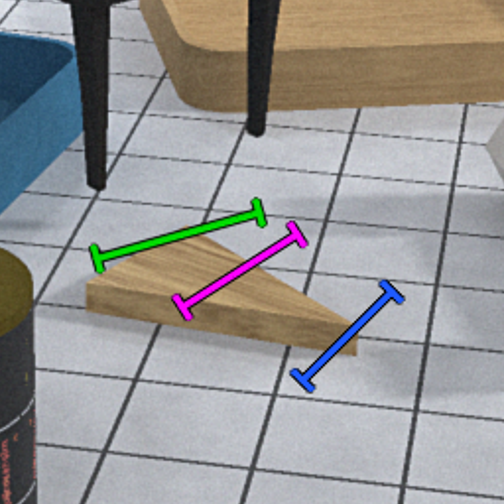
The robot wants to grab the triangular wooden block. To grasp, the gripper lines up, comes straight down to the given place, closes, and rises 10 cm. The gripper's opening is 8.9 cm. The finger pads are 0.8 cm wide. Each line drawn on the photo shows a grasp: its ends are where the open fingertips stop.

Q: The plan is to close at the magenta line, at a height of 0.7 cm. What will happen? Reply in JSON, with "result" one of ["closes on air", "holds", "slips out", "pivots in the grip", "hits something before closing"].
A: {"result": "hits something before closing"}
